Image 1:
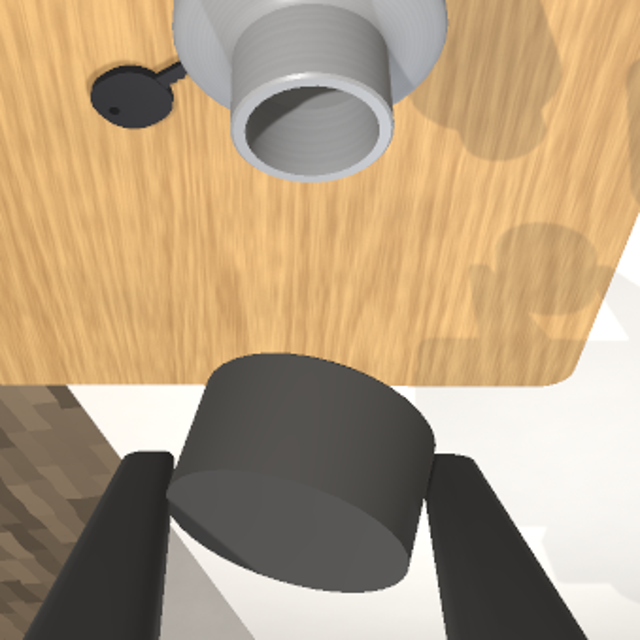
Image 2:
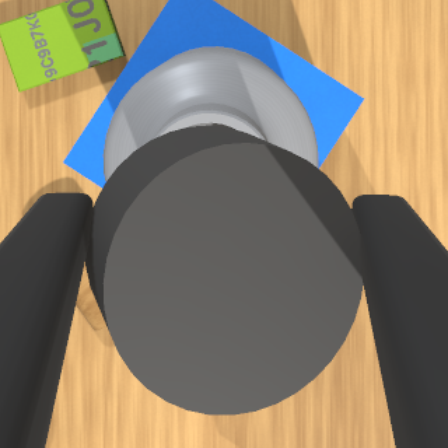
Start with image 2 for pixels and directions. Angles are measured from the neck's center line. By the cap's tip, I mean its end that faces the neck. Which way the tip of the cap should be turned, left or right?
It should be turned to the right.
